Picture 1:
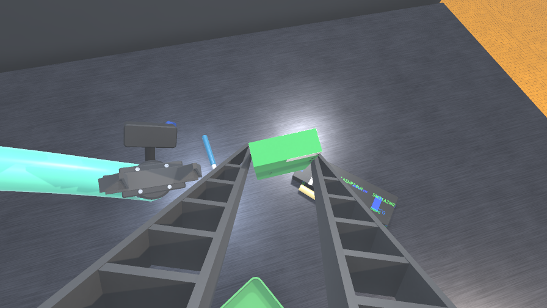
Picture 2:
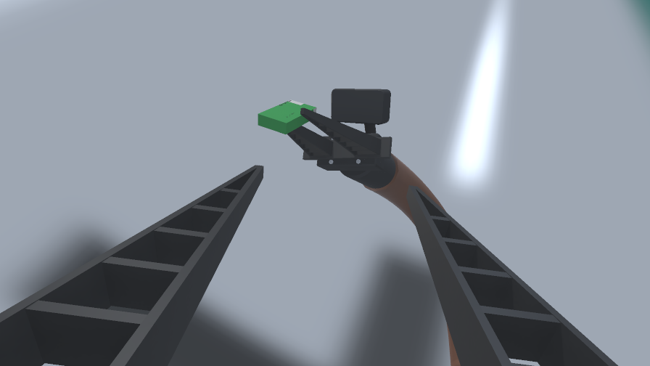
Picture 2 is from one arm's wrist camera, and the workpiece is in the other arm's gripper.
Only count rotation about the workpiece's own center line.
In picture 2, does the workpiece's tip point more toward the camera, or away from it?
toward
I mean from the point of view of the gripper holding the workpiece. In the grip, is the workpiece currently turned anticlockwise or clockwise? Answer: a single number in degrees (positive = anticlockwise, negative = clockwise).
20.6
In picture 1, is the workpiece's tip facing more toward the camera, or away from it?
away
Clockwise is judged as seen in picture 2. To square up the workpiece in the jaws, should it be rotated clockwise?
no
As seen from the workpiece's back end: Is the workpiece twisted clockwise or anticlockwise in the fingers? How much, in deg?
anticlockwise, 20.6 deg
